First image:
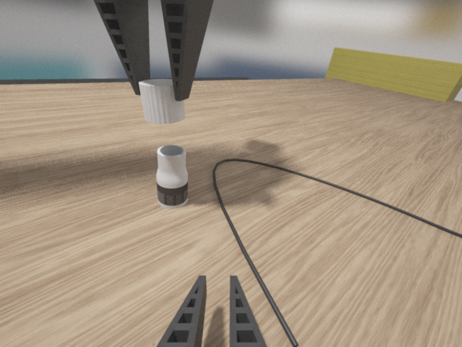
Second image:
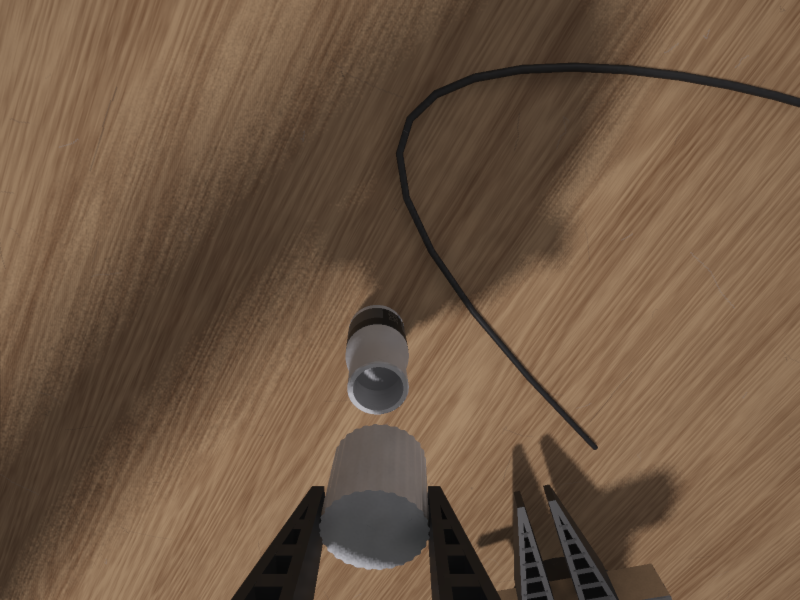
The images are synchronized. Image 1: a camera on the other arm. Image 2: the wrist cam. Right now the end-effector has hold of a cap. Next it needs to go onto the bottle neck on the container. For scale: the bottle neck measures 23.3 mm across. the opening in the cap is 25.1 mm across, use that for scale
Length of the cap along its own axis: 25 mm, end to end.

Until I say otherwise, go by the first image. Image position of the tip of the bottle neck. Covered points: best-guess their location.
[171, 150]

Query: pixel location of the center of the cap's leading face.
[165, 117]

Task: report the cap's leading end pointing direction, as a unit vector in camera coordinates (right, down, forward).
[-0.03, 0.85, 0.52]

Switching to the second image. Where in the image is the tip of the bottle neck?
[378, 389]

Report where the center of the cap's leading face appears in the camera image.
[380, 461]

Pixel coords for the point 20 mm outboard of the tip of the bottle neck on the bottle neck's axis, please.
[379, 422]

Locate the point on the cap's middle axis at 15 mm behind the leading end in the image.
[376, 500]

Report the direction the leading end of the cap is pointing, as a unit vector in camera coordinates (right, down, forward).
[0.02, -0.37, 0.93]

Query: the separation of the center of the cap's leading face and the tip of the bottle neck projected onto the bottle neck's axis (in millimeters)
30 mm

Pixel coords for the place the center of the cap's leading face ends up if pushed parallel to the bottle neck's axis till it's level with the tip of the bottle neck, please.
[378, 405]

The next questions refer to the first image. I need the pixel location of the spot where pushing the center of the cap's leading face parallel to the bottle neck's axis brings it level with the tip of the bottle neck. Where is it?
[166, 153]

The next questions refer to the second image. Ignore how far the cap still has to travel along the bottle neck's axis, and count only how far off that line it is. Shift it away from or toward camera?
Toward

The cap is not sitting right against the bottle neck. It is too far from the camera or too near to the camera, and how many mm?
Too far from the camera, by 7 mm.

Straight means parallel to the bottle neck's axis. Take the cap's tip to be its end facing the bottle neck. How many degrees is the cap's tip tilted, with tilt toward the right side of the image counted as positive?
5°
